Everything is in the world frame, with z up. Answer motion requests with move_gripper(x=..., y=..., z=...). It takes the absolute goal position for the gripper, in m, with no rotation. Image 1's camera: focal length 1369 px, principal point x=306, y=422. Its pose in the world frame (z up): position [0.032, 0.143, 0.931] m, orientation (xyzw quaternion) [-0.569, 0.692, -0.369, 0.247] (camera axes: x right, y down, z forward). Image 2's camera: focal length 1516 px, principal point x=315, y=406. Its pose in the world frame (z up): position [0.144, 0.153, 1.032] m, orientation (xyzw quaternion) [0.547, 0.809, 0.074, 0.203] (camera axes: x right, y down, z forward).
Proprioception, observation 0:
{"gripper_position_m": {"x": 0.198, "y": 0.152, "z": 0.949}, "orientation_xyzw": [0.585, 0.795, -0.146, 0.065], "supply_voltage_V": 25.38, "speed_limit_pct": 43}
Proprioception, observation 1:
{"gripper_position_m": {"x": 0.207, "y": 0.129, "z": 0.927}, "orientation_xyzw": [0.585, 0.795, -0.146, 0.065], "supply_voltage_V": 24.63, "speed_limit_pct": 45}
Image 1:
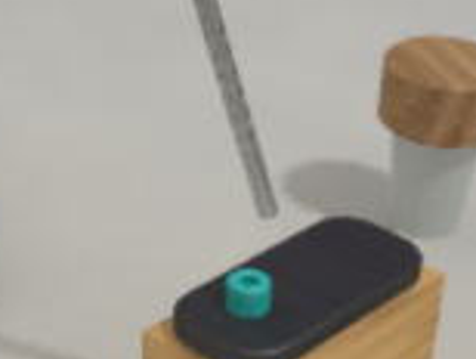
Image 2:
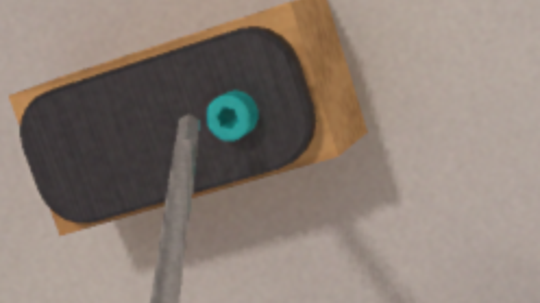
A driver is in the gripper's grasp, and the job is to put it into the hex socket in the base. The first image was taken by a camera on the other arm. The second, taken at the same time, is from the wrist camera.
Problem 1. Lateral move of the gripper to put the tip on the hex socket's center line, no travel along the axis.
move_gripper(x=0.207, y=0.131, z=0.927)
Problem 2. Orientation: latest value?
[0.585, 0.795, -0.146, 0.065]
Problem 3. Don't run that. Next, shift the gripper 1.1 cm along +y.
move_gripper(x=0.207, y=0.140, z=0.927)
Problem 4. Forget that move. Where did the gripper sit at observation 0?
{"x": 0.198, "y": 0.152, "z": 0.949}
